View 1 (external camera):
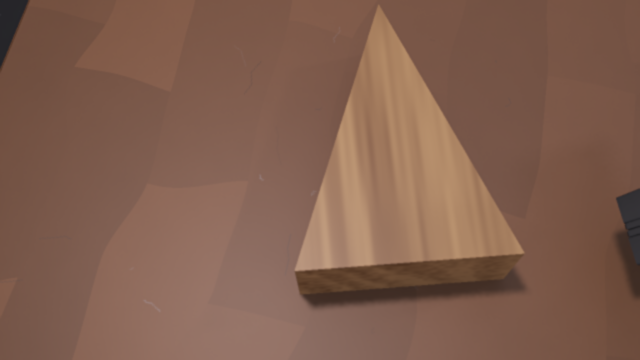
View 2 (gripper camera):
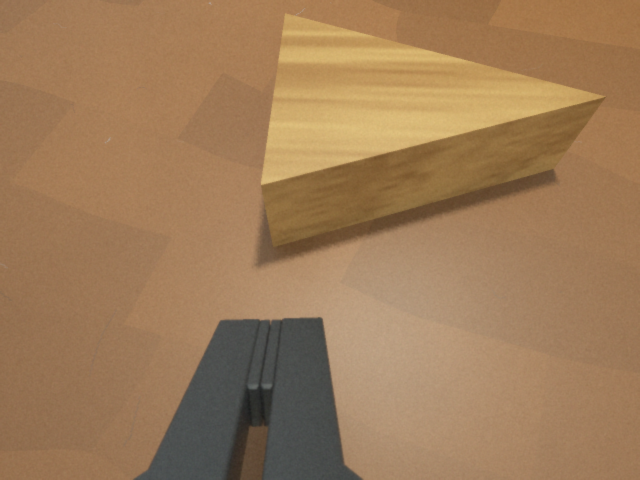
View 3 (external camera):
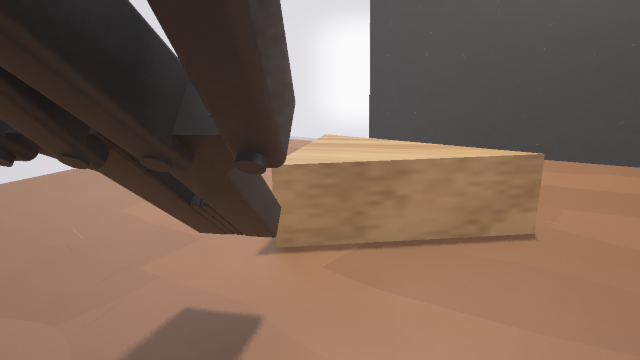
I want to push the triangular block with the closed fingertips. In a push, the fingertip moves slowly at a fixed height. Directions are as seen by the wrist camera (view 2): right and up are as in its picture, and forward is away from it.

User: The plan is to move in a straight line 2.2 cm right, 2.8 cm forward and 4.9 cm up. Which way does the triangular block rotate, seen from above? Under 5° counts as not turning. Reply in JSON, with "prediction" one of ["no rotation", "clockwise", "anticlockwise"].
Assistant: {"prediction": "clockwise"}
